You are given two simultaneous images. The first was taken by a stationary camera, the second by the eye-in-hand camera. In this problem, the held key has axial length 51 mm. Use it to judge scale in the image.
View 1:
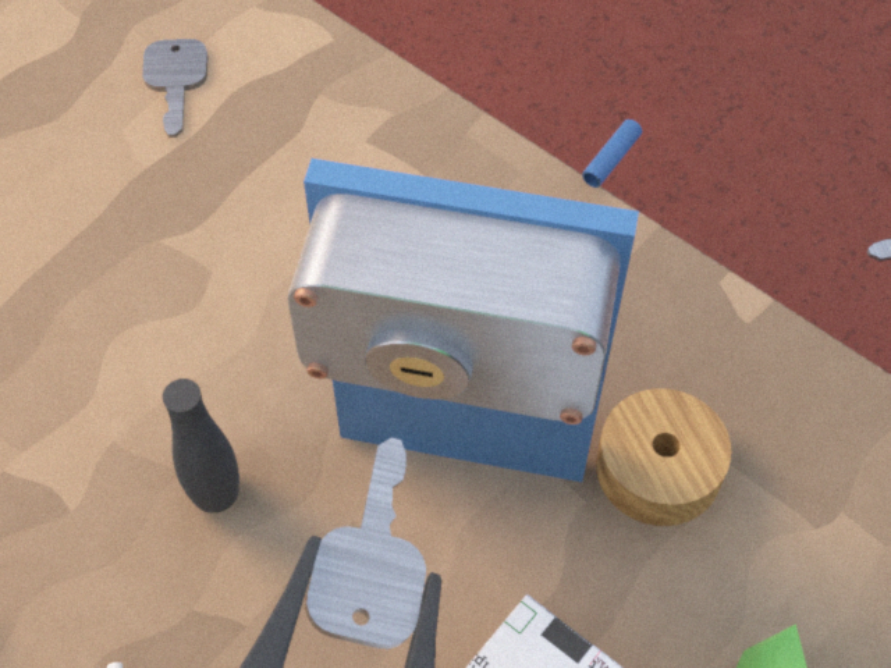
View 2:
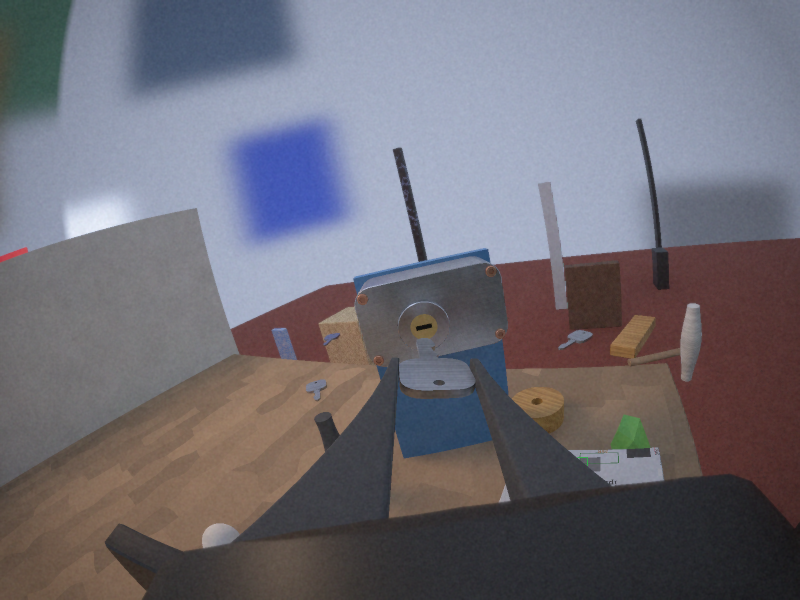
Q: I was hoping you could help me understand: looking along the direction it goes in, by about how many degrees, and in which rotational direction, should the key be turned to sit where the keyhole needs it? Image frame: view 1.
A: 14° counterclockwise
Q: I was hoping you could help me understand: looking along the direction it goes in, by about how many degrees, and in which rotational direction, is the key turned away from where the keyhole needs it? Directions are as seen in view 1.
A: 14° clockwise
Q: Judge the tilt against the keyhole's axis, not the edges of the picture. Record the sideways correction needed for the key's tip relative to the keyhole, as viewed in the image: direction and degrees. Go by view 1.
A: Right, 3°
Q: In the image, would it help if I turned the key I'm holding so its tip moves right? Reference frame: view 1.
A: Yes
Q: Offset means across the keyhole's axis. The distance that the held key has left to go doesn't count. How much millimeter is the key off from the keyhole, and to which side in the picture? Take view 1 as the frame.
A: 1.0 mm to the left
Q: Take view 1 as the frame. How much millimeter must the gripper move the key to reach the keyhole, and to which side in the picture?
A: 1.0 mm to the right
